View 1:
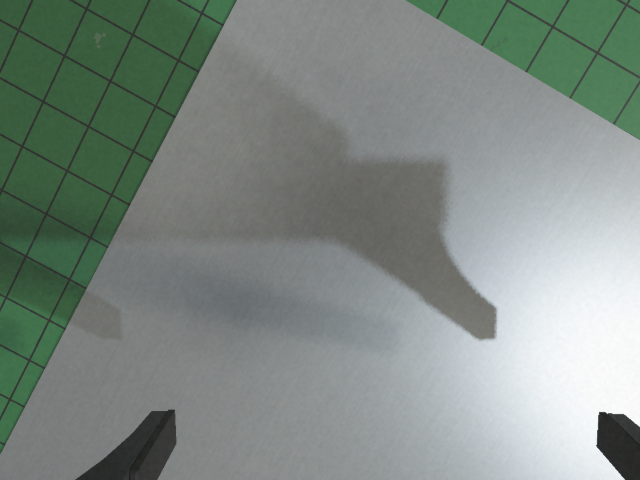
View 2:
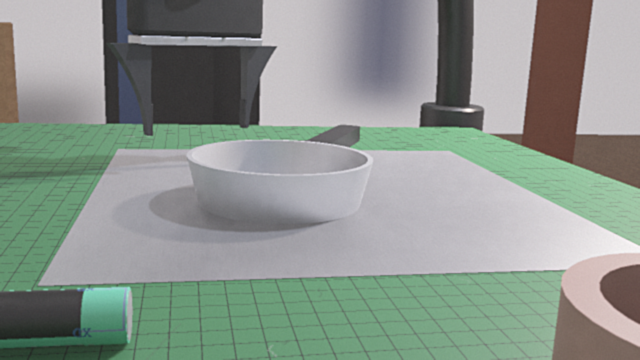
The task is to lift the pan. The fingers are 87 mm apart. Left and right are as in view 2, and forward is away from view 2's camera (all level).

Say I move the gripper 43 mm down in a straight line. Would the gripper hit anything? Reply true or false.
true
